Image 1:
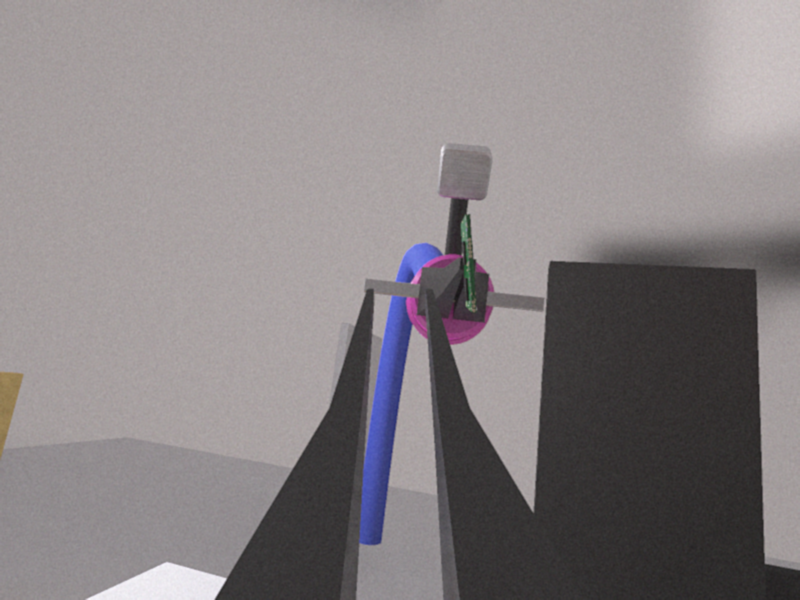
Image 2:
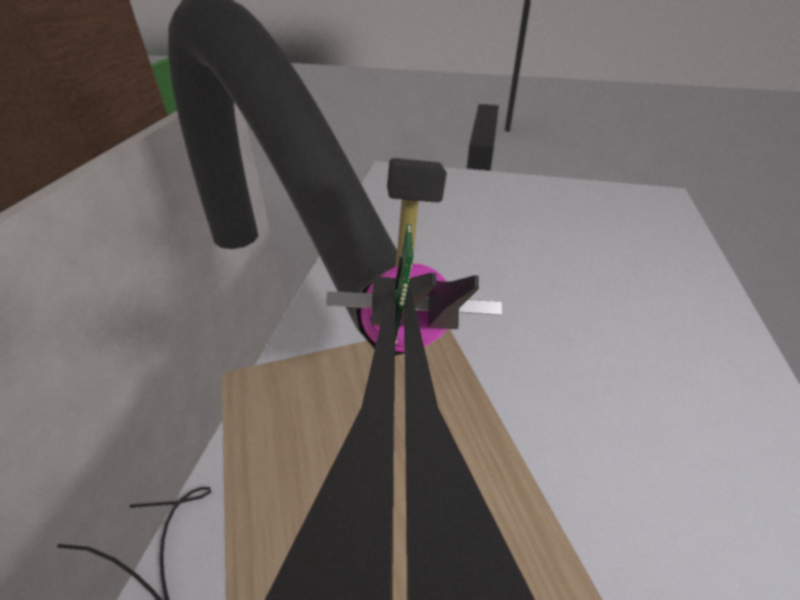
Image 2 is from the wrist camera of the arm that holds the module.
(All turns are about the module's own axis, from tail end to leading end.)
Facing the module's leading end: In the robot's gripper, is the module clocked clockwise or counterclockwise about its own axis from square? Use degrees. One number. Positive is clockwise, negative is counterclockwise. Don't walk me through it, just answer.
-10
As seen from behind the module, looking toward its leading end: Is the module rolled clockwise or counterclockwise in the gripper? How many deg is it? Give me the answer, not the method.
clockwise, 10°
